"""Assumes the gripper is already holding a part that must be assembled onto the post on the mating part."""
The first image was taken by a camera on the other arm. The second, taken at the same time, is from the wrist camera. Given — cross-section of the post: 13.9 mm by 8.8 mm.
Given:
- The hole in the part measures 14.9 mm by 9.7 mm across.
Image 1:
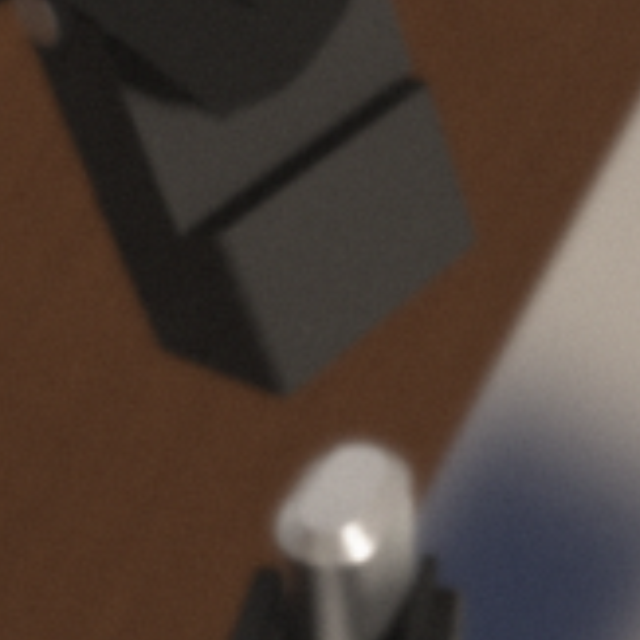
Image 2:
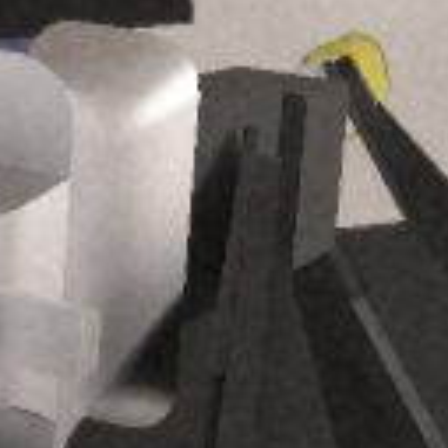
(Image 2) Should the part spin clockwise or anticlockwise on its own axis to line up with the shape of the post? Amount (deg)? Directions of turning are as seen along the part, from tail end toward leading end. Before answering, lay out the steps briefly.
Across its leading end, its midline runs from (276, 239) to (290, 73)
Matched to the post, that would run from (303, 239) to (262, 74)
So it's rolled about 20° clockwise
Final answer: Anticlockwise, 20°

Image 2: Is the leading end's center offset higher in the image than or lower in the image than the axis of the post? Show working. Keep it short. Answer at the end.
Leading end at (283, 157), post at (297, 125)
Gap along the axis ≈ 21.4 mm
Pushed straight on, it lands at (300, 139)
Its miss has a component of 14.0 px toward the bottom of the picture
Scale that way ≈ 7.61 px/mm
Offset = 14.0 / 7.61 = 1.8 mm
Final answer: Lower

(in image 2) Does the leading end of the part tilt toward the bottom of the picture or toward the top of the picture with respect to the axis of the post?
Up

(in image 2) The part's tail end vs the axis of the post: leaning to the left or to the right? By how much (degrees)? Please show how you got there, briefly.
Leading end at (283, 157)
50 mm back along its center line: (56, 244)
If it were straight, that would be at (218, 219)
The difference has a component of 168.5 px to the left
At about 11.66 px/mm, that's 168.5 / 11.66 = 14.5 mm
Its tail end leans asin(14.5 / 50) = 17° that way, so its leading end points to the right
Final answer: Left, 17°

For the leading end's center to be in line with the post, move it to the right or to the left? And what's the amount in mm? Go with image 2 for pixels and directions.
Left, 0.5 mm
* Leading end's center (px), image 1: (318, 296)
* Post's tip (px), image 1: (343, 487)
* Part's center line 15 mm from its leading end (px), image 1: (249, 113)
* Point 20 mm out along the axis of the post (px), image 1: (329, 296)
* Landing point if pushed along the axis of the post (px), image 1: (333, 503)

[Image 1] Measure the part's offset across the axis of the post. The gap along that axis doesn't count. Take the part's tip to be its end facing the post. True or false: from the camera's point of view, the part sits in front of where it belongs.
True

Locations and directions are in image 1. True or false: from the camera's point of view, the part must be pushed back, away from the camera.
True
